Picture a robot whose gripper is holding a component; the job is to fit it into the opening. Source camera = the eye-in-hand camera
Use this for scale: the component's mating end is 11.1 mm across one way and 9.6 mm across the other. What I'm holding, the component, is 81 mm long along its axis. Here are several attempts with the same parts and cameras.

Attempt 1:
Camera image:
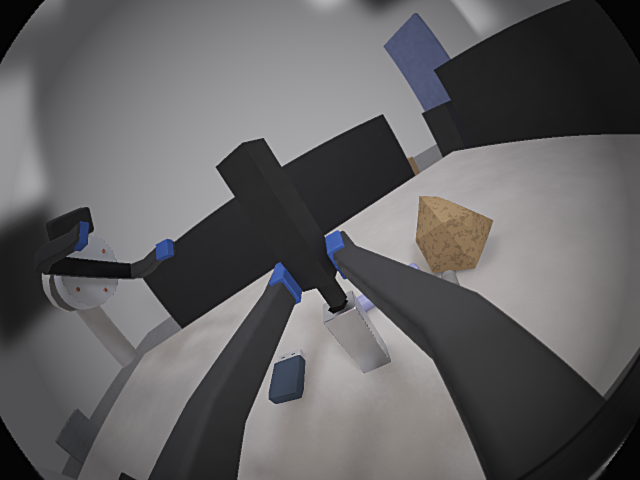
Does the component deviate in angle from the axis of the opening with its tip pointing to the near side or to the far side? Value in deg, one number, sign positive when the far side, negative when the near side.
2.4

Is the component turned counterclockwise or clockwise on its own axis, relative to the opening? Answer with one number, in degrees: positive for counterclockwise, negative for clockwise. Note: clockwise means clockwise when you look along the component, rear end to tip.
-19.3

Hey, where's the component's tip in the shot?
(337, 300)

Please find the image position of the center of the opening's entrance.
(338, 305)

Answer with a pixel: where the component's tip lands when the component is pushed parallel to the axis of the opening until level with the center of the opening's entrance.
(340, 304)

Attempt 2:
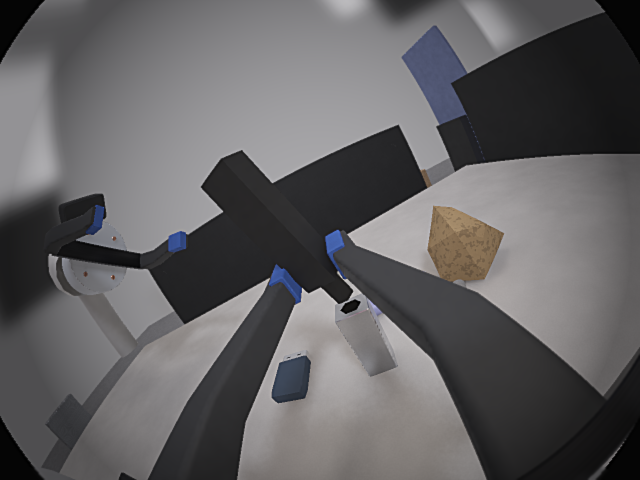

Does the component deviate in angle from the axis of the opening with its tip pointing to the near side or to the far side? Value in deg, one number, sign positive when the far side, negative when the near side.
4.4

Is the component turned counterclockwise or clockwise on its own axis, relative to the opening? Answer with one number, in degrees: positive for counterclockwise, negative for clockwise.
-15.5

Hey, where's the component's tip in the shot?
(344, 295)

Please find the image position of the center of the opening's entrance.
(350, 306)

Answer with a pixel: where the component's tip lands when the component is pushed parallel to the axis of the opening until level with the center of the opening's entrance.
(350, 306)
